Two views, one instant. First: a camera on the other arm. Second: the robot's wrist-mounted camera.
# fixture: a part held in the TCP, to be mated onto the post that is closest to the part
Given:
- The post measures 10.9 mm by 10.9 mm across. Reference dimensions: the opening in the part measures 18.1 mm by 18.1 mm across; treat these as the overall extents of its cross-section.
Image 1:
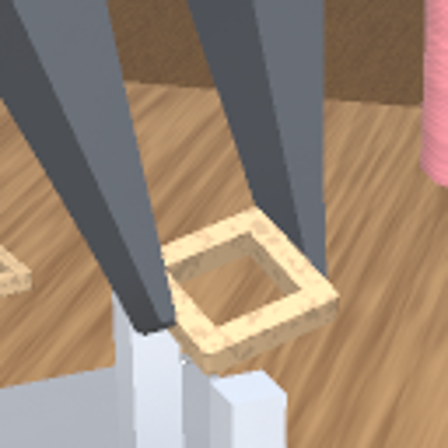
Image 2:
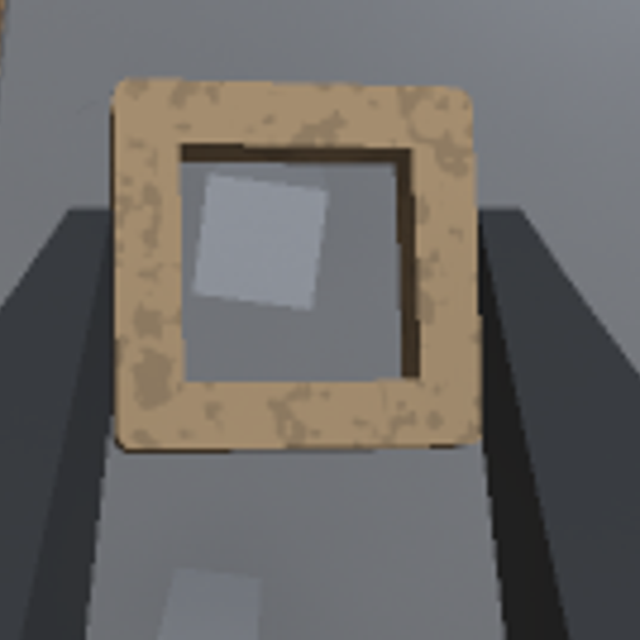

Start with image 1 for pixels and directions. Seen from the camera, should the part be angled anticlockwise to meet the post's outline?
No
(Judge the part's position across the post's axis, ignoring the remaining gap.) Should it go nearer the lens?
No
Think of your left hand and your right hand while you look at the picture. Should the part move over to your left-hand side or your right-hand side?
It should move over to the right-hand side.
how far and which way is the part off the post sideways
3 mm left
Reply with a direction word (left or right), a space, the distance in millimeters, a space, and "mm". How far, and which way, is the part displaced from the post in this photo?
left 3 mm
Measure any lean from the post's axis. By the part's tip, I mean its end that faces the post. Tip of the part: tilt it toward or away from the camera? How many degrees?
Toward, 20°
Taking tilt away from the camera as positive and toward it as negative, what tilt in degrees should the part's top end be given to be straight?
+20°
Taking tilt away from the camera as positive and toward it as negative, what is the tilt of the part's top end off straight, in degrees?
-20°
